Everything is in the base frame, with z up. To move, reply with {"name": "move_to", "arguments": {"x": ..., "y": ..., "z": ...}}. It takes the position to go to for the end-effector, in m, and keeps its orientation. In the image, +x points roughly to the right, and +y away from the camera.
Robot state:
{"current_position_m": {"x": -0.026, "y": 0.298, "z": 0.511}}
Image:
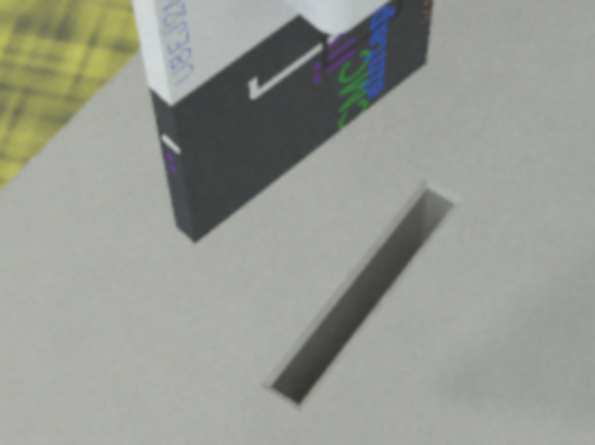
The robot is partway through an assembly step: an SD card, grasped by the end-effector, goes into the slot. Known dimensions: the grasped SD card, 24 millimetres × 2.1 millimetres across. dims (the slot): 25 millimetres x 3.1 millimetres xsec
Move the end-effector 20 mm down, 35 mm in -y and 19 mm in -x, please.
{"name": "move_to", "arguments": {"x": -0.045, "y": 0.263, "z": 0.491}}
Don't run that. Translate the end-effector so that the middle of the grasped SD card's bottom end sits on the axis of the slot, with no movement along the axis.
{"name": "move_to", "arguments": {"x": -0.021, "y": 0.297, "z": 0.511}}
